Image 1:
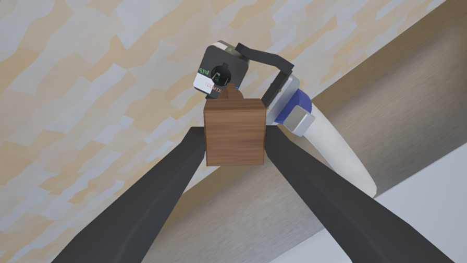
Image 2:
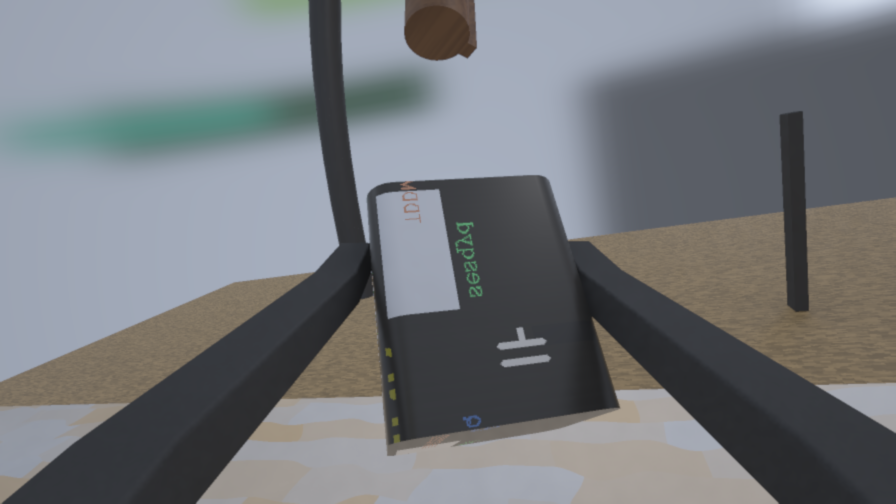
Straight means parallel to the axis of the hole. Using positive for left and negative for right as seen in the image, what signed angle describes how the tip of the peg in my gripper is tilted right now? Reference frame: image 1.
7.5°
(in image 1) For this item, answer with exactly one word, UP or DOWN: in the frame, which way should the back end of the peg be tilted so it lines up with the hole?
DOWN
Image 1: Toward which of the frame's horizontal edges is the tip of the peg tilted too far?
Toward the bottom edge
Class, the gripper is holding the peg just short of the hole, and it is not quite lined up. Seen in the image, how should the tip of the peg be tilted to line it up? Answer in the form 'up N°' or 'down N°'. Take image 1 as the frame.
up 4.6°
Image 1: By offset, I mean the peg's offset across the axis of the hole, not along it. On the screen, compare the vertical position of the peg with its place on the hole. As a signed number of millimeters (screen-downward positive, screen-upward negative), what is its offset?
+6.6 mm
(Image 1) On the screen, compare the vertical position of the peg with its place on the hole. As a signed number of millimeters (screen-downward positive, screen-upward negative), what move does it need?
-6.6 mm
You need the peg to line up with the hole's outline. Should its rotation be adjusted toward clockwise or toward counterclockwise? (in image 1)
It should be adjusted toward clockwise.
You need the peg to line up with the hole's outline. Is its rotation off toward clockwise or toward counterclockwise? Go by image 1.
It's off toward counterclockwise.
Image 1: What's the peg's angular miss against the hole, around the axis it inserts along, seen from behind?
25.3 degrees counterclockwise
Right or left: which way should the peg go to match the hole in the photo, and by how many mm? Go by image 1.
Left, 18.4 mm
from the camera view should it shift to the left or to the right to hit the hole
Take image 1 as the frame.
to the left
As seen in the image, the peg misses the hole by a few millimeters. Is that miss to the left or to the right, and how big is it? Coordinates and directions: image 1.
To the right, 18.4 mm
